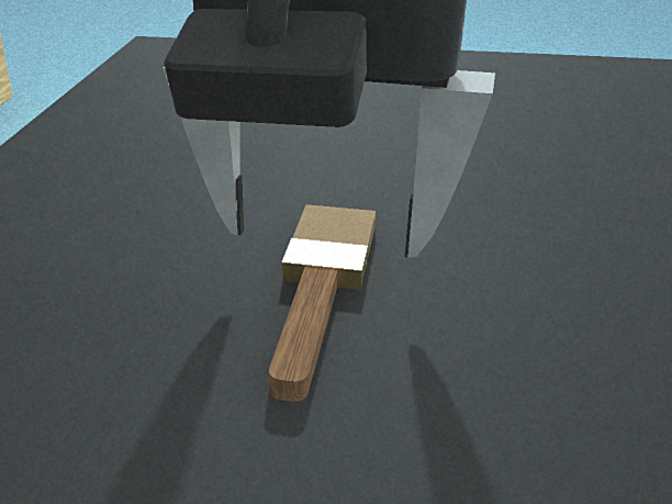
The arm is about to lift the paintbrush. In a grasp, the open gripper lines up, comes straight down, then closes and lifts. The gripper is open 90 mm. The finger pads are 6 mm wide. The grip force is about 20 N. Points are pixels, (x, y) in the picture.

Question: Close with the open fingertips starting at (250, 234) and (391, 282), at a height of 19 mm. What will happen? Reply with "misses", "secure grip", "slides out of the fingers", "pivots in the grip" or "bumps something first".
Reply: misses
